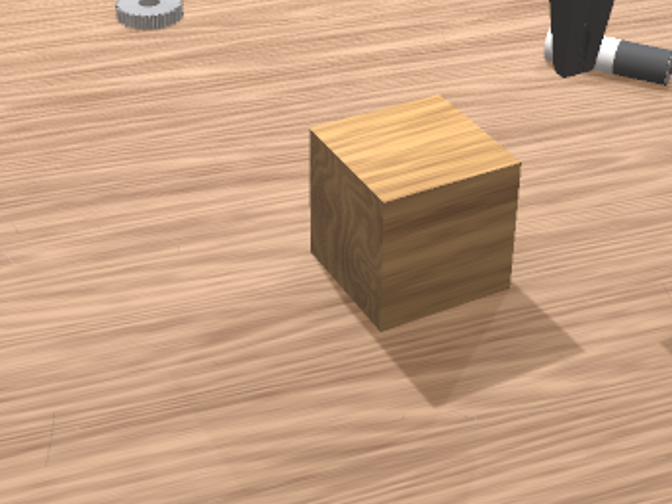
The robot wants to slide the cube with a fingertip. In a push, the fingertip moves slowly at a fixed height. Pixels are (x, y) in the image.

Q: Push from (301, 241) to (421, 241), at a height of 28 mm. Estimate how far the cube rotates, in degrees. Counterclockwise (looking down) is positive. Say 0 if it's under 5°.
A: 25
